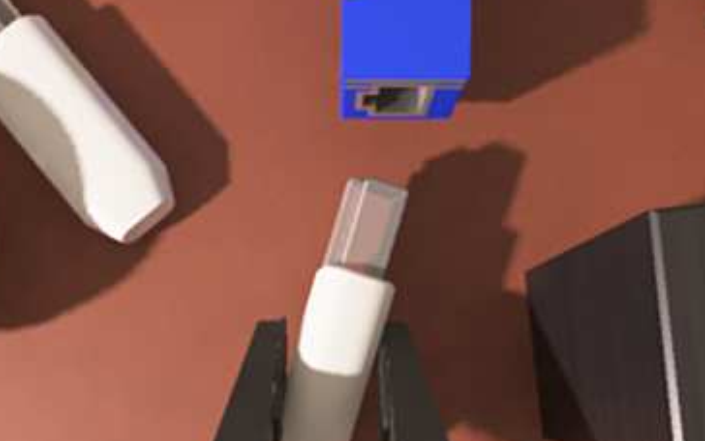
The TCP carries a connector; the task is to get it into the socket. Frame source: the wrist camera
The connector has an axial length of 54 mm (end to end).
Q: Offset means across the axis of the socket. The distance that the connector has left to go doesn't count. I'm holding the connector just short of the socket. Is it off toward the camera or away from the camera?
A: It's off away from the camera.
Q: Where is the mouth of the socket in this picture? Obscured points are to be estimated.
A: (400, 100)
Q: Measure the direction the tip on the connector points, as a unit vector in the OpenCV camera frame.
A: [0.28, -0.96, -0.02]
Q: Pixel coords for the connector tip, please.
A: (381, 189)
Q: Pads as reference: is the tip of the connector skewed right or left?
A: right
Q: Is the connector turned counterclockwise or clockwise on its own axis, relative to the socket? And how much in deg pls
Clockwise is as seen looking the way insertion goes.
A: clockwise, 8°
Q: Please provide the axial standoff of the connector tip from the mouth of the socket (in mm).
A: 12.7 mm
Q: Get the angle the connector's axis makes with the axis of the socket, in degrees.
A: 16°
